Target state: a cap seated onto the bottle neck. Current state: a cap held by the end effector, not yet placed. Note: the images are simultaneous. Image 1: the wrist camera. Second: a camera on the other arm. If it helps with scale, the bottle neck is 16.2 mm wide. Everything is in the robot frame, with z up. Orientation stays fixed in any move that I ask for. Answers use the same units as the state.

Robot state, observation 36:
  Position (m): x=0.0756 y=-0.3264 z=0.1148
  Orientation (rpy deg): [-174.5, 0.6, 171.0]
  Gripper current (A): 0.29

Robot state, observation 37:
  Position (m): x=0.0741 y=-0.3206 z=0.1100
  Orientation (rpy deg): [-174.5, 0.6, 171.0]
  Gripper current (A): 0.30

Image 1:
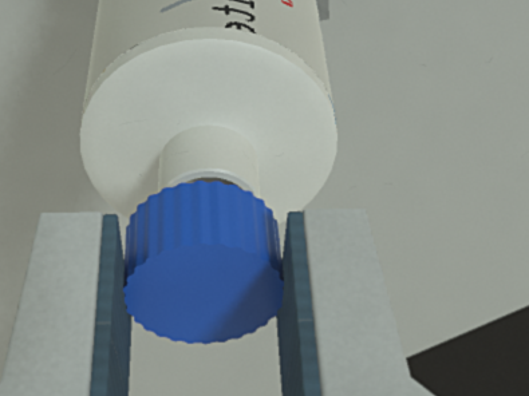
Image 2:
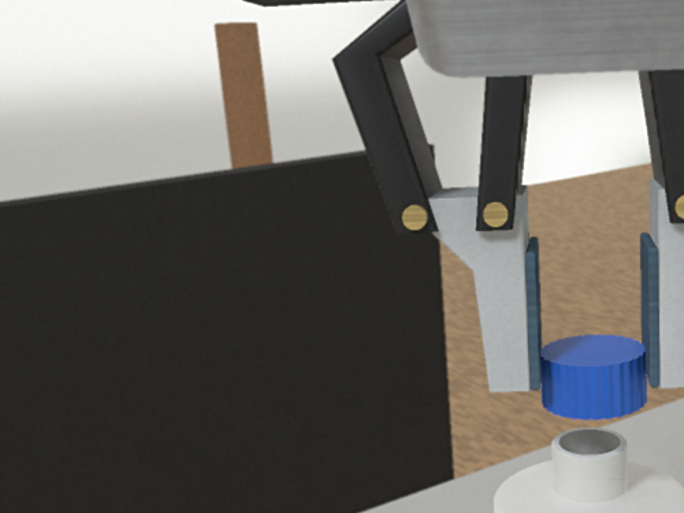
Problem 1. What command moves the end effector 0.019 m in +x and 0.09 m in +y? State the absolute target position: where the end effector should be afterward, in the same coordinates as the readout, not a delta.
x=0.0931 y=-0.2306 z=0.1100
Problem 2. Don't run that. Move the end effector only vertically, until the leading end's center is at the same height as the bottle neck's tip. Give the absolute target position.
x=0.0741 y=-0.3206 z=0.0978
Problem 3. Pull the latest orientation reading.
[-174.5, 0.6, 171.0]
